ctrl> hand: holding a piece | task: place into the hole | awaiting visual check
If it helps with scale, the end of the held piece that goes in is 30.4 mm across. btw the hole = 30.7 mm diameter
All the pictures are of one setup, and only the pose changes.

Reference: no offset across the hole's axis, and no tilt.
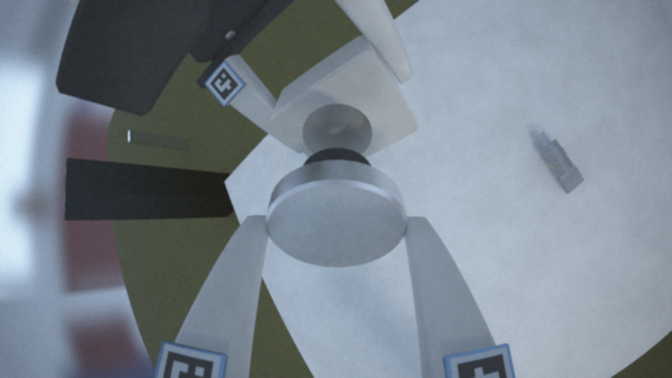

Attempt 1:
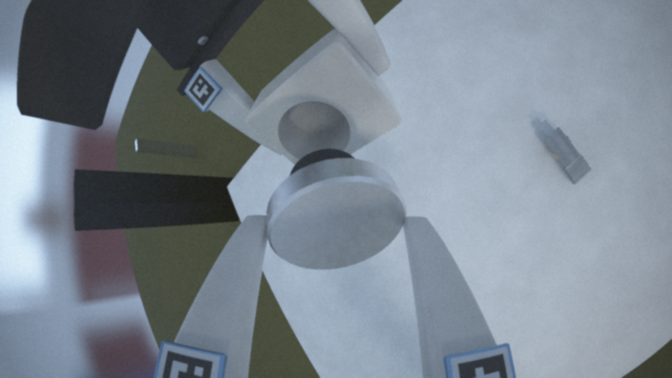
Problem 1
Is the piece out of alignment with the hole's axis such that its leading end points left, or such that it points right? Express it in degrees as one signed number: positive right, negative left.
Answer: -12

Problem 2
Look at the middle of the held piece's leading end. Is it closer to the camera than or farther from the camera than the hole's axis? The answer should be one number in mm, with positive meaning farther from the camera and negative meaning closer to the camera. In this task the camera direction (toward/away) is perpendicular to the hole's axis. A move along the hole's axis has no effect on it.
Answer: 3

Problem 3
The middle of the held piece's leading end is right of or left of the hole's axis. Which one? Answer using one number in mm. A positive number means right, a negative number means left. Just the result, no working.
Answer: 6

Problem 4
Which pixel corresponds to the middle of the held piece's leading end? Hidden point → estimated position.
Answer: (325, 178)

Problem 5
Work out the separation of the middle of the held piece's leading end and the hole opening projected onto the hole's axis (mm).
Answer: 24 mm

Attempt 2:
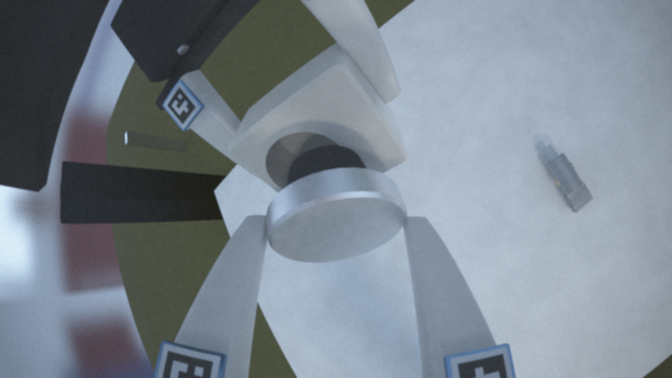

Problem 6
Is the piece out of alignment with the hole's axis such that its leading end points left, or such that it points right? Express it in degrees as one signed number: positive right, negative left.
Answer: -12

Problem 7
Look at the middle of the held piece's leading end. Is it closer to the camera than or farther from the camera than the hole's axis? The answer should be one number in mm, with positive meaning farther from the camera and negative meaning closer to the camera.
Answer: -2

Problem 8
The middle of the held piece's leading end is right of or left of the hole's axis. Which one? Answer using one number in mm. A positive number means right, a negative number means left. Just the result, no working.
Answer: 7

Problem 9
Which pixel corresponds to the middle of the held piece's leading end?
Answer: (325, 172)

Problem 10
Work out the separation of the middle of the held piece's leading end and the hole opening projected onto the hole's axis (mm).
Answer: 3 mm

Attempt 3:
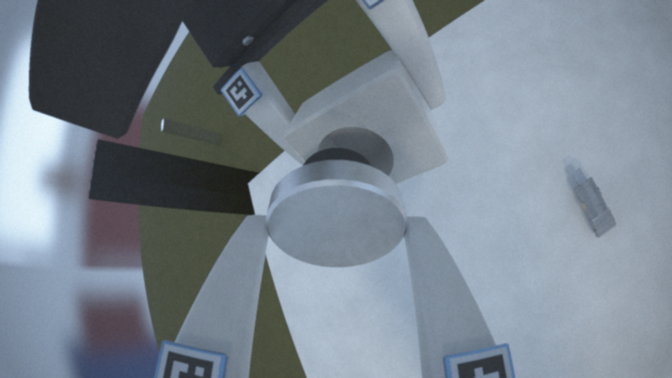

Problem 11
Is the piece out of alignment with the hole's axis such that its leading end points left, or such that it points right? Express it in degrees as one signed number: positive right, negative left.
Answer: -9

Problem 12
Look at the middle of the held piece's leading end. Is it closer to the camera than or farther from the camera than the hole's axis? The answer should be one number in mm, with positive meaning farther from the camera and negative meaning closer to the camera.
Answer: 0

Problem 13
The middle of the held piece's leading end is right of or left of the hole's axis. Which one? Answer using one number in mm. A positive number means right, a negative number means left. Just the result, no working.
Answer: -5

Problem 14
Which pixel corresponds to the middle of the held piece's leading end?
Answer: (336, 177)

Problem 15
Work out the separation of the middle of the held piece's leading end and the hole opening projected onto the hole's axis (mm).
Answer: 12 mm

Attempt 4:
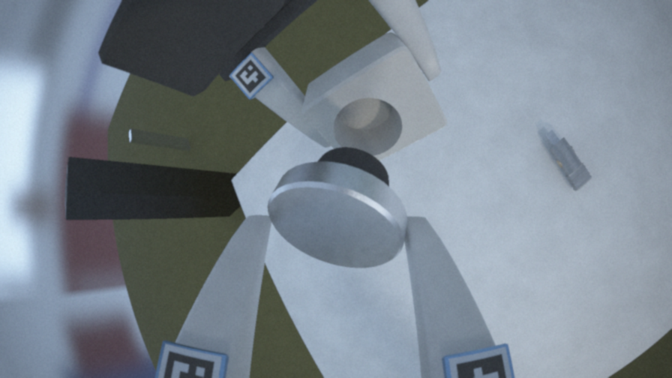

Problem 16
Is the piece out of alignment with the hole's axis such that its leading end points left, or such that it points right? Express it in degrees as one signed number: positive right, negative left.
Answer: 16

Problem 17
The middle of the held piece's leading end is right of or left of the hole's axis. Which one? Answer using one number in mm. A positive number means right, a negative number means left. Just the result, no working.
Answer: -8

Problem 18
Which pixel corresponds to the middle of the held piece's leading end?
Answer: (352, 176)

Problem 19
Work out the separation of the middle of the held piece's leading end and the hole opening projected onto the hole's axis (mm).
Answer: 30 mm

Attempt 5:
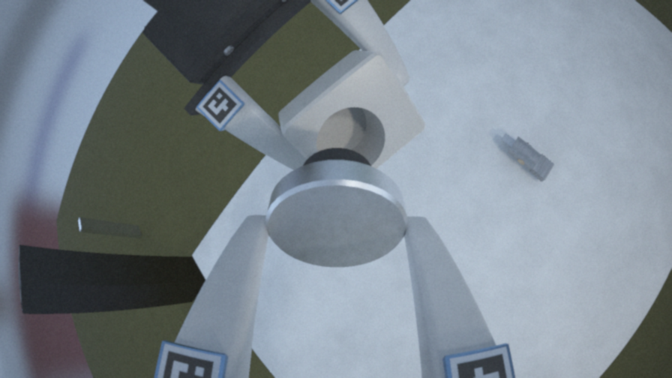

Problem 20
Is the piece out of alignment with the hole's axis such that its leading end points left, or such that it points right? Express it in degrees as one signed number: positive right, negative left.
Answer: 14

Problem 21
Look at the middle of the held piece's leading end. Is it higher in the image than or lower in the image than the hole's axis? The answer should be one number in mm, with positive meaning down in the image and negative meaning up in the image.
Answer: 5

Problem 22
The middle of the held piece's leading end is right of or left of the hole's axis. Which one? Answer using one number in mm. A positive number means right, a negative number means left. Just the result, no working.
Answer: -12

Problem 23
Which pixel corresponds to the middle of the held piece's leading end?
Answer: (336, 177)

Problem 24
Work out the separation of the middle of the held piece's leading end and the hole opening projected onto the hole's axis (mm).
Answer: 20 mm

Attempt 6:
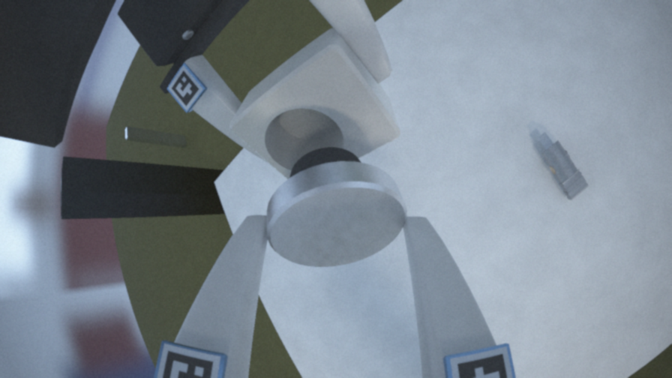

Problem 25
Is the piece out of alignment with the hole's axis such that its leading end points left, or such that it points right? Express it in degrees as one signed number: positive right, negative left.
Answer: -10

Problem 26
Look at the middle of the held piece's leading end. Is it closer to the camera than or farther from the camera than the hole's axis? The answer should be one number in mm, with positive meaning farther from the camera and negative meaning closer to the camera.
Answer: 4

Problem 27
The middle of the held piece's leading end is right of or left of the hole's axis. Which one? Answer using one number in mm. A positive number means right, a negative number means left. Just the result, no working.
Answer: 10

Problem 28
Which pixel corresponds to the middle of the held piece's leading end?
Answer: (326, 176)

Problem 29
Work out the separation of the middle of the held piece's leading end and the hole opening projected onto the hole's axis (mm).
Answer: 13 mm

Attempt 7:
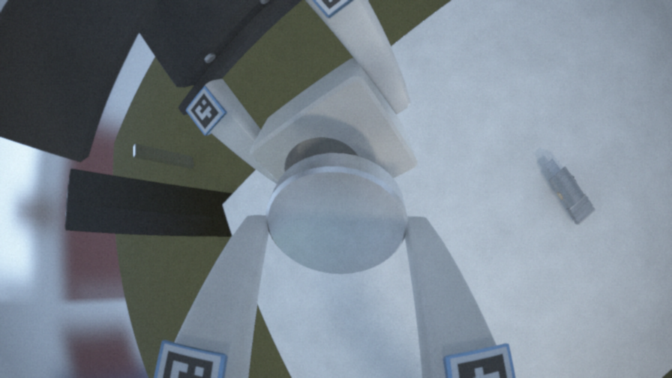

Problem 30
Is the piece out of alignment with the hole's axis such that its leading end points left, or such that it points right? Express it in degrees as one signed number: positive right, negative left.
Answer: 2

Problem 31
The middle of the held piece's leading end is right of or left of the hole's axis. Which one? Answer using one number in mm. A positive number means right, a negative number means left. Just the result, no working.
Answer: 7

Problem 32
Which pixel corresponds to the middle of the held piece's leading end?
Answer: (340, 184)

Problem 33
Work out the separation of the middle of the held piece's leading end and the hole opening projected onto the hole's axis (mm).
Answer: 7 mm
